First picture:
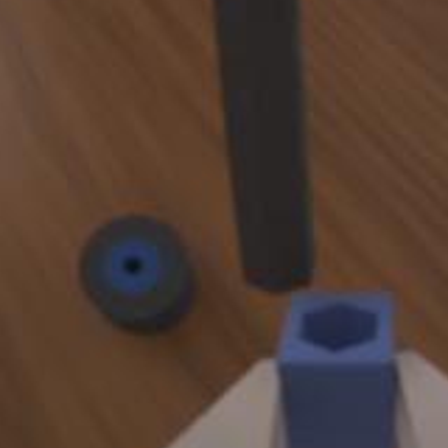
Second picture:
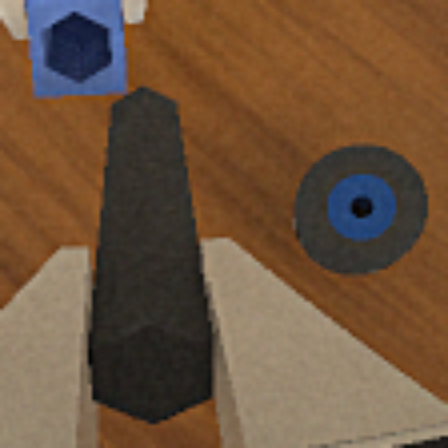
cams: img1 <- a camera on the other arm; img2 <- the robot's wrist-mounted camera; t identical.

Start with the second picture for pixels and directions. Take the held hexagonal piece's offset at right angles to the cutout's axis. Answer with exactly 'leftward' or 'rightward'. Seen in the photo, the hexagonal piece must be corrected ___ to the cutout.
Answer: leftward
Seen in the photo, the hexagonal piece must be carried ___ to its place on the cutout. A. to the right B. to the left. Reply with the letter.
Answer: B
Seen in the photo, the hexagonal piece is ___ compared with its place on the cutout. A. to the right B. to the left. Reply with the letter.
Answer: A
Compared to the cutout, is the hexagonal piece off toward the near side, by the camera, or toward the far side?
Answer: Toward the far side, 16.8 mm.
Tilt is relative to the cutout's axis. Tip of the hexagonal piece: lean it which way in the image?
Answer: Left
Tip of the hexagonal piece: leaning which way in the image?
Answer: Right
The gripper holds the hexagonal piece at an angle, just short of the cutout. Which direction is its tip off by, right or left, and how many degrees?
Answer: Right, 2 degrees
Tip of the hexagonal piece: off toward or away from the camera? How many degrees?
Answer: Away, 5°
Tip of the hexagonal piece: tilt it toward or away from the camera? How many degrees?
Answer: Toward, 5°
